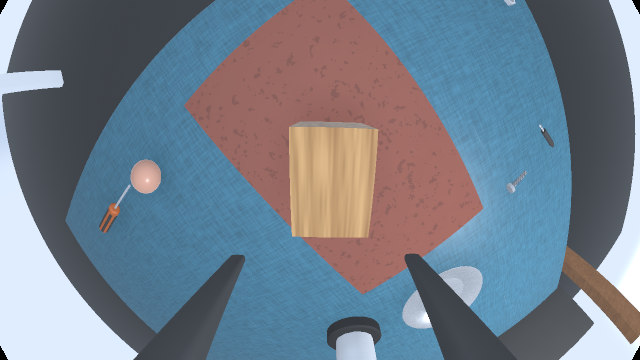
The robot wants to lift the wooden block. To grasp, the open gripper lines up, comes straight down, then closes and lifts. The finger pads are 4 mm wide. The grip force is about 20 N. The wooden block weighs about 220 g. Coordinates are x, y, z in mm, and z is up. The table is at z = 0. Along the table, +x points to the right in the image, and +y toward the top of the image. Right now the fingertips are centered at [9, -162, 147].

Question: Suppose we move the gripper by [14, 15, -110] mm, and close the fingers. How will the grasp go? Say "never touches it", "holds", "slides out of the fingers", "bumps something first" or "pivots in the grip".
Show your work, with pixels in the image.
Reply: Open fingertips: [299, 164] and [381, 164]
Their height above the table: 37 mm
Way in: a finger hits the wooden block at [294, 178].
Answer: bumps something first

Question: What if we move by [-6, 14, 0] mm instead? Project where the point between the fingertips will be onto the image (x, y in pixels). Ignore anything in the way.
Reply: [309, 232]

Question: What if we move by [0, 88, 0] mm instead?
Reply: [326, 34]

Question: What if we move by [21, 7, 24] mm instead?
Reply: [389, 287]

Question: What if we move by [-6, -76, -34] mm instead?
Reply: [315, 310]
